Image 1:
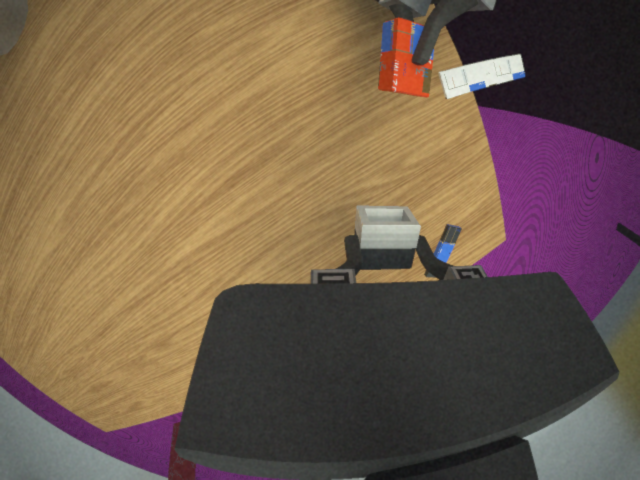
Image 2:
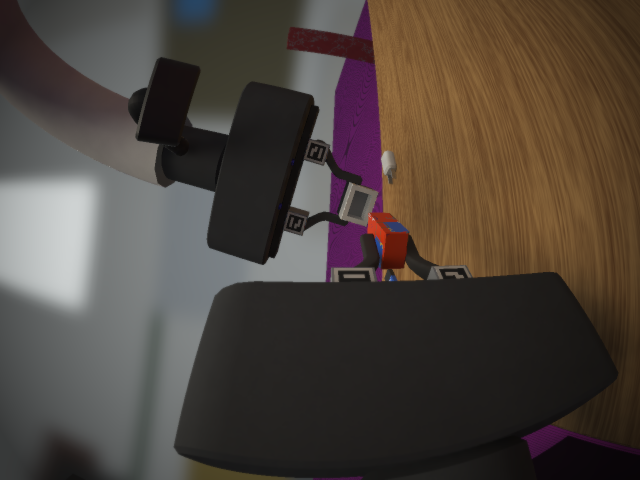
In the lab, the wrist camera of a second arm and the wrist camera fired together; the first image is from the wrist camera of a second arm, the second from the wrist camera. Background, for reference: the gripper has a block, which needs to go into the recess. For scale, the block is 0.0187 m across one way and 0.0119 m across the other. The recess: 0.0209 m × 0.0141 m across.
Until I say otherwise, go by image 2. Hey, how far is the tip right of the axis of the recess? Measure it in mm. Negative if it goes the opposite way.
-2.1
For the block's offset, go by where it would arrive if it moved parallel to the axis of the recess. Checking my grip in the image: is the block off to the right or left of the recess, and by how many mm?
Left, 2.1 mm
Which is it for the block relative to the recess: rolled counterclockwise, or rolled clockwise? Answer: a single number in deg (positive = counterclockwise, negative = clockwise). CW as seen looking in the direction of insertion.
17
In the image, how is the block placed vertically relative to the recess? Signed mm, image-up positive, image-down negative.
-1.0 mm
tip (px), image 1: (403, 93)
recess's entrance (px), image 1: (387, 214)
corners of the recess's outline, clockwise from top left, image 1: (364, 208), (403, 209), (411, 221), (369, 221)
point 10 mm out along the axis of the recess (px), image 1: (389, 196)
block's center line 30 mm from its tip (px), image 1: (409, 28)
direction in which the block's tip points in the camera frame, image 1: [-0.05, 0.86, 0.51]
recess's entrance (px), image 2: (359, 205)
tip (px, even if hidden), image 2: (377, 228)
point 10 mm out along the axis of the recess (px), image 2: (362, 208)
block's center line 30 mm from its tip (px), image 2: (394, 250)
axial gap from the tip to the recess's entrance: 58.8 mm
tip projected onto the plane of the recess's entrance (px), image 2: (357, 207)
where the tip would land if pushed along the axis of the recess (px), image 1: (391, 216)
